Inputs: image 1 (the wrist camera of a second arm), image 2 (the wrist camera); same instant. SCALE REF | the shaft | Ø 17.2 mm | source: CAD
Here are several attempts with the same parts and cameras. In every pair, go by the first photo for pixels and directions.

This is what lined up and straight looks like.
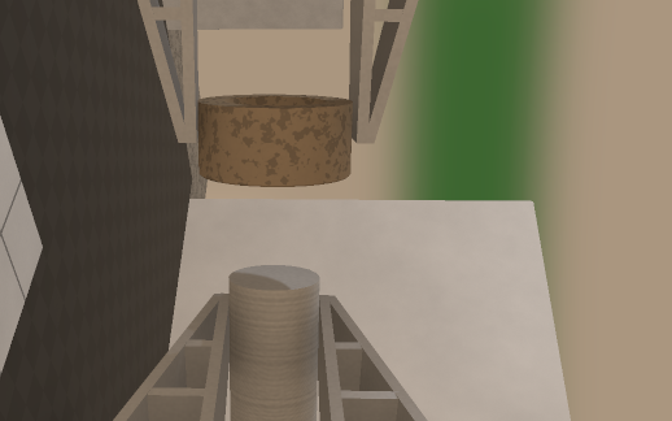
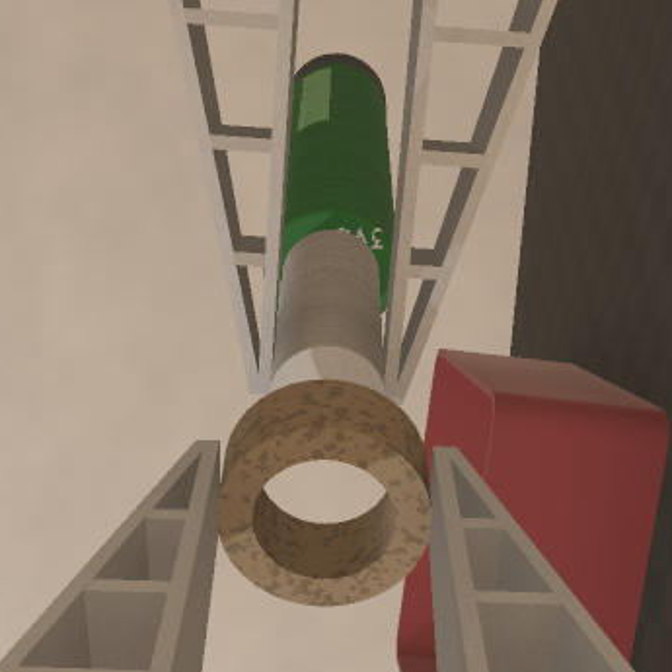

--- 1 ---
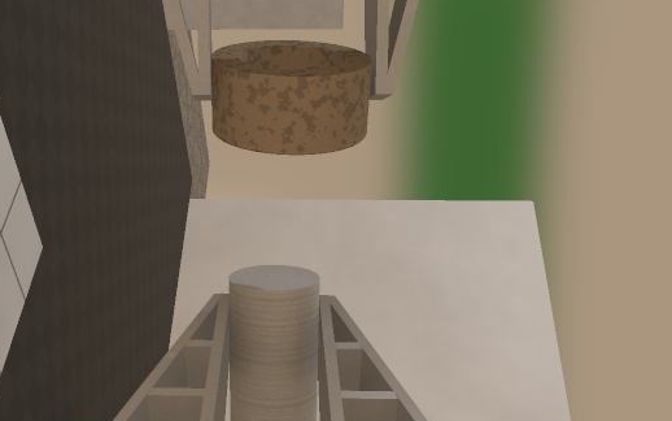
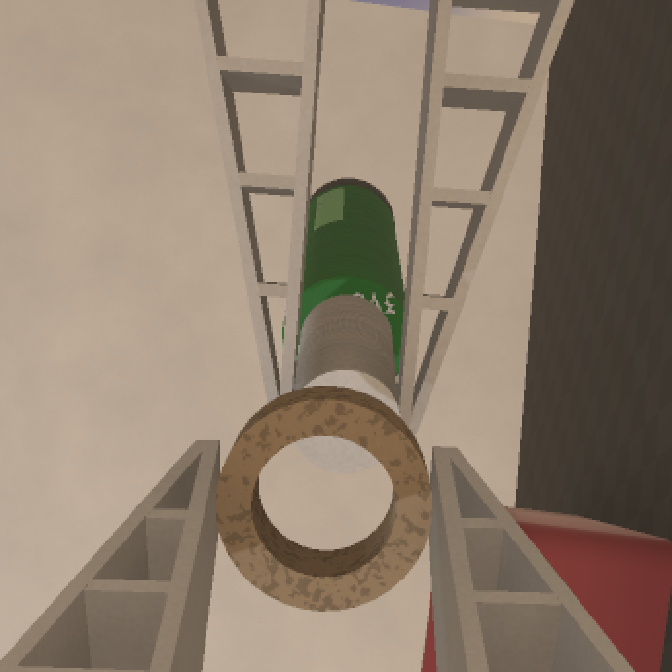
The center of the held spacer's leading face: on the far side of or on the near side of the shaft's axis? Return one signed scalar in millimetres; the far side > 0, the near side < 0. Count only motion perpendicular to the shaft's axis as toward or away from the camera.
-1

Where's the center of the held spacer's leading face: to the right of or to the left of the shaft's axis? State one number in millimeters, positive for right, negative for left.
+3

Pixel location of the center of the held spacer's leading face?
[289, 130]

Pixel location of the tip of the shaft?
[274, 277]

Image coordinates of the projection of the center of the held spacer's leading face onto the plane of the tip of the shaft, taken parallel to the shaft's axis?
[287, 278]

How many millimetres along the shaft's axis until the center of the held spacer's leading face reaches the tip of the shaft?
27 mm

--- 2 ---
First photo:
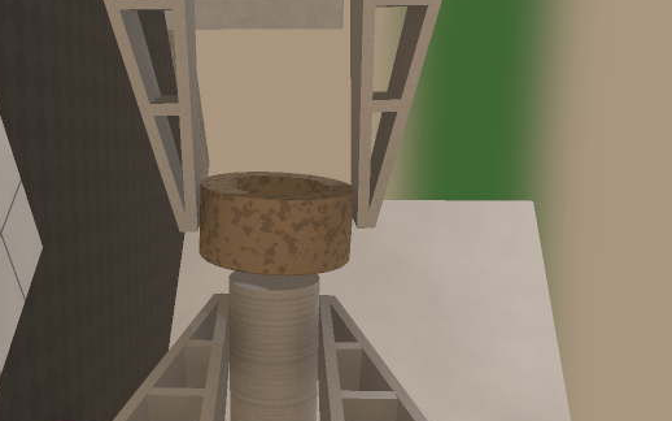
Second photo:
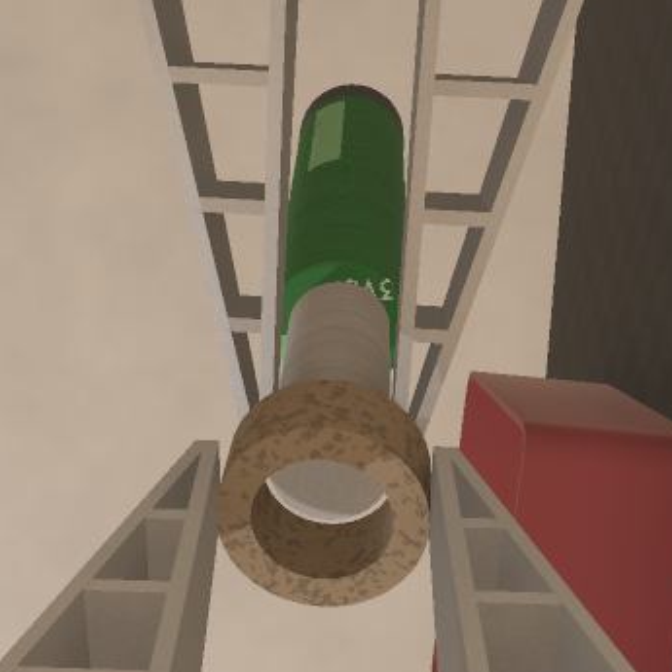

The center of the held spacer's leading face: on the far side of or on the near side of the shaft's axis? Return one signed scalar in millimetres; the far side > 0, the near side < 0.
-3

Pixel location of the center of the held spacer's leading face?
[274, 255]

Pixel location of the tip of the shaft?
[274, 277]

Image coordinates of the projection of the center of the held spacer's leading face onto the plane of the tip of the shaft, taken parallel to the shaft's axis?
[274, 282]

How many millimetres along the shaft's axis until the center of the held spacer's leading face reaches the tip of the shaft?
5 mm

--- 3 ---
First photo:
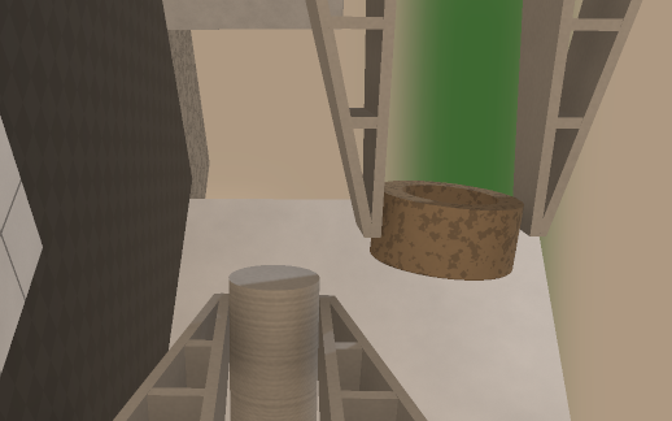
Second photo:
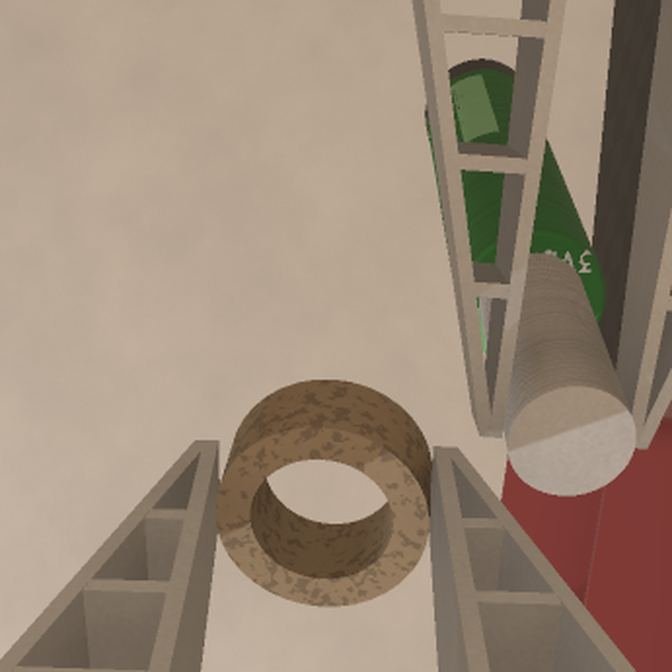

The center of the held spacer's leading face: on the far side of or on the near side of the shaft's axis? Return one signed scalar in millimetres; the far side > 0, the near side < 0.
+8

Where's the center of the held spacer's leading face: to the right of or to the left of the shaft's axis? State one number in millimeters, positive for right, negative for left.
+31

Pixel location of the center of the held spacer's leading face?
[440, 260]

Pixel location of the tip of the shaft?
[274, 277]

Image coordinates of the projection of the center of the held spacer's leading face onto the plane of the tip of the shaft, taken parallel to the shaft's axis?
[439, 270]

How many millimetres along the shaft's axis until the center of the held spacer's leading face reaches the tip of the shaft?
2 mm

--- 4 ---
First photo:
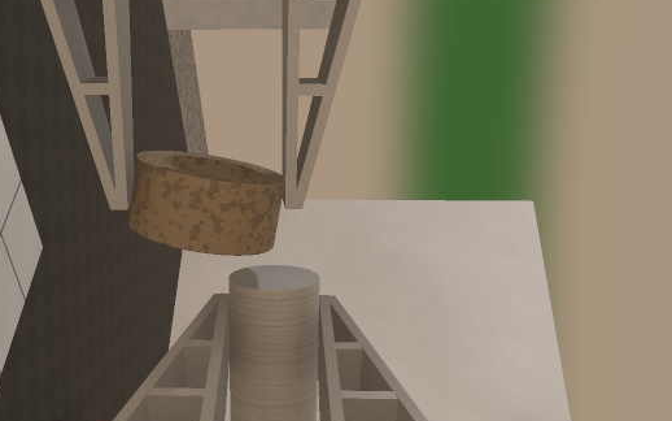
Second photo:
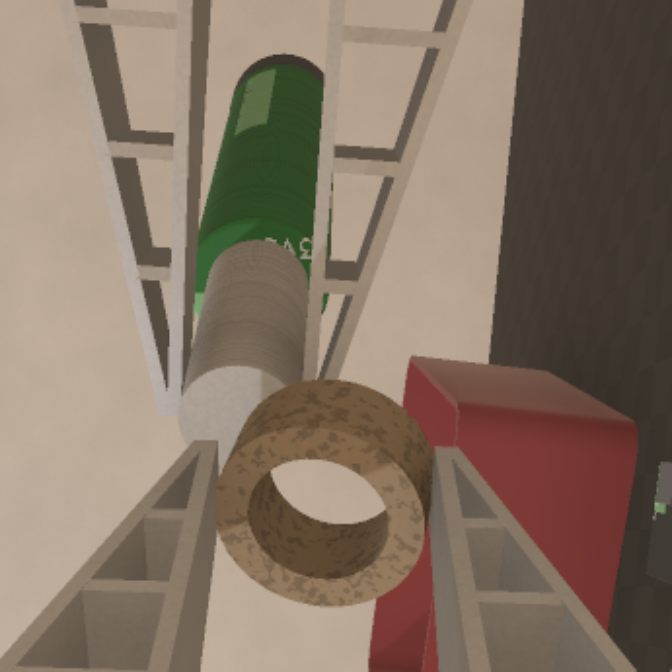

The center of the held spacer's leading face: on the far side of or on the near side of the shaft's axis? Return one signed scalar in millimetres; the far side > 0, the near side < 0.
+3

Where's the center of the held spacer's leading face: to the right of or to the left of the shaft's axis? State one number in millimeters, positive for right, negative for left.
-14

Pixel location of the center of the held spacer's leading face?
[201, 234]

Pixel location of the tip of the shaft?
[274, 277]

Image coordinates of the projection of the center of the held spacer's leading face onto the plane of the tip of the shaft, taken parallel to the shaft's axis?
[202, 273]

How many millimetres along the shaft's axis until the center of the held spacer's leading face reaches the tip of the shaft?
8 mm

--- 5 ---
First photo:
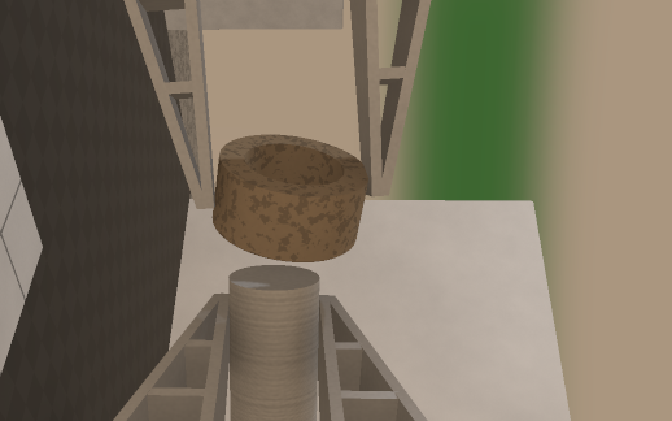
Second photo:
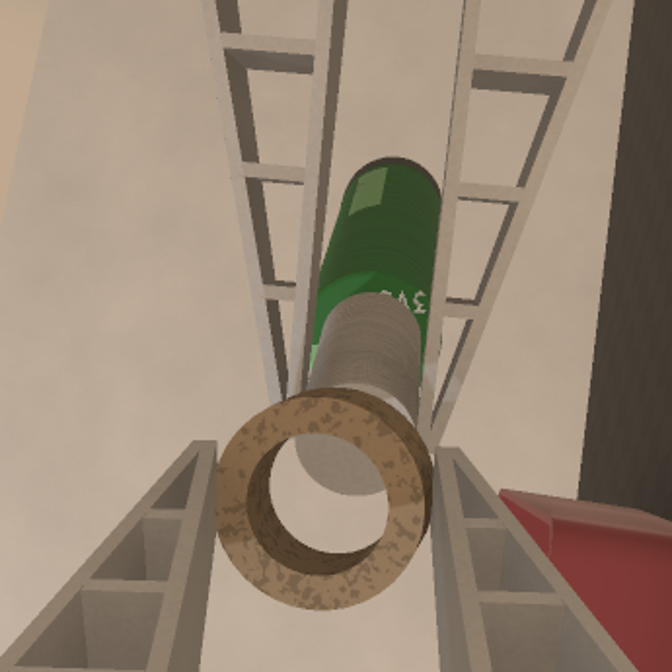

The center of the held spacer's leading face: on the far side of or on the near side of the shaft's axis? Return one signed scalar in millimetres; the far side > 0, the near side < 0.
+3

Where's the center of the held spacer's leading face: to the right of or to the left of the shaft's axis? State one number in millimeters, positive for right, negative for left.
+2

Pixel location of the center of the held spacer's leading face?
[284, 226]

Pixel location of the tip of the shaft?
[274, 277]

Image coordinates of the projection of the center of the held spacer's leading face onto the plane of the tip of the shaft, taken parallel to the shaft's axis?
[284, 272]

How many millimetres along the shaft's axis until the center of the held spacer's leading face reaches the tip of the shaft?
9 mm
